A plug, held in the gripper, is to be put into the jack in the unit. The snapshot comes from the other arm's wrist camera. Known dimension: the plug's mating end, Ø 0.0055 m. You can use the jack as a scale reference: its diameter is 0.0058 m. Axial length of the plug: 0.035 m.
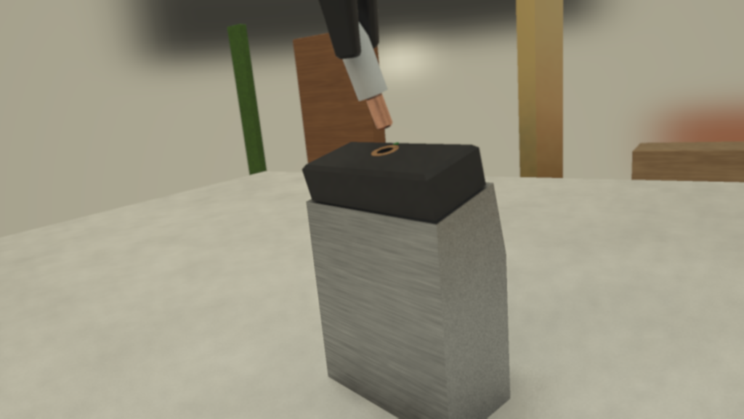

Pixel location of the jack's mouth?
(384, 150)

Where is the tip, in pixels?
(385, 127)

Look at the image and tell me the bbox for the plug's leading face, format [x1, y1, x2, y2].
[380, 125, 391, 130]

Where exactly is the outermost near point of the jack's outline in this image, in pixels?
(385, 152)

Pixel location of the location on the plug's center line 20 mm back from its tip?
(362, 67)

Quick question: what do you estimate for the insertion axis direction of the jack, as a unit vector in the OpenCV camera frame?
[0.26, 0.89, 0.37]

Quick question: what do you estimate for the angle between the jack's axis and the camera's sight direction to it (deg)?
74 degrees

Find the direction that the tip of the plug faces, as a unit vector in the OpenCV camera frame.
[0.36, 0.89, 0.27]

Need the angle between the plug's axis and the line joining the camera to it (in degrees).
82 degrees

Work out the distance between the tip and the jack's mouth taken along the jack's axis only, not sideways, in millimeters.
8.2 mm

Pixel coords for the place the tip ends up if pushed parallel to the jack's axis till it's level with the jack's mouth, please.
(391, 151)

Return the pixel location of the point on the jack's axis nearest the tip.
(378, 127)

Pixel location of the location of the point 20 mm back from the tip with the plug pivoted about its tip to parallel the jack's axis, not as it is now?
(369, 65)

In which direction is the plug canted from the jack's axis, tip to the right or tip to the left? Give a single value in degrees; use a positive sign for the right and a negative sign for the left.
6

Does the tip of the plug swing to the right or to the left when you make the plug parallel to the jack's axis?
left

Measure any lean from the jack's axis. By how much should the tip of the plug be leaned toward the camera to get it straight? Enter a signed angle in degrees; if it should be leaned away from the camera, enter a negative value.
-6°

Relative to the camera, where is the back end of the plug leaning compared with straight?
Away from the camera

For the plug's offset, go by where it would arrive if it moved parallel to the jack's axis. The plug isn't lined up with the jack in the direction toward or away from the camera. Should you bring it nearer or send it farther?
Farther

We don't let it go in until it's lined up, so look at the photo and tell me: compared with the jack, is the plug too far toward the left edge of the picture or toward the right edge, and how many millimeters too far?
Toward the right edge, 2.1 mm

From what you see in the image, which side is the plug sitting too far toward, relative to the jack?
The right
